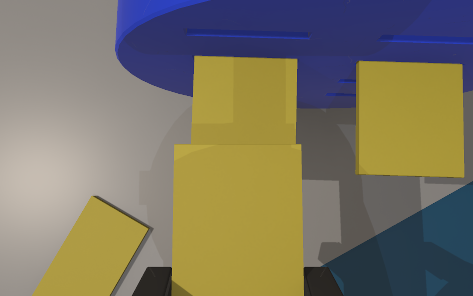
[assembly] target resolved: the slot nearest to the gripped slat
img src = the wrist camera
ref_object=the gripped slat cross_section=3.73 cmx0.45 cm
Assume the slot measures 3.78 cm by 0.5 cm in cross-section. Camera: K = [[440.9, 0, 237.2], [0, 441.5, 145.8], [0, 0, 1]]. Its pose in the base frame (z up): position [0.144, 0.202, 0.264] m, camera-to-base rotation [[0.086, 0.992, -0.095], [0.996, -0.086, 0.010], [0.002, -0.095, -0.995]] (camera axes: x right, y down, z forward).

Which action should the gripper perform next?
Shift the gripped slat 1.9 mm right. Then push it straight in.
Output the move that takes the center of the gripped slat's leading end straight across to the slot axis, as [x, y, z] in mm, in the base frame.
[0.2, 1.9, -0.3]
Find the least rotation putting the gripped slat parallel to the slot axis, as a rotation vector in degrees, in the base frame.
[0, 2, -2]
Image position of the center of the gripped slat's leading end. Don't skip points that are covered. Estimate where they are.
(237, 144)
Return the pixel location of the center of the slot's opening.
(247, 33)
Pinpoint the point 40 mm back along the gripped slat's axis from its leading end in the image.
(237, 282)
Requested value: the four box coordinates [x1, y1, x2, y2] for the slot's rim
[184, 29, 310, 38]
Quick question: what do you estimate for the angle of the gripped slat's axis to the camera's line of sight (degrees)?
83 degrees
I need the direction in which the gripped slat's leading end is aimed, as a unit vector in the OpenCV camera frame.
[0.00, -0.99, 0.12]
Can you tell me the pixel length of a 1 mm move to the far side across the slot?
1.1
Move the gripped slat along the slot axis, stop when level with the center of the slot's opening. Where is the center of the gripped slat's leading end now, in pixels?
(241, 33)
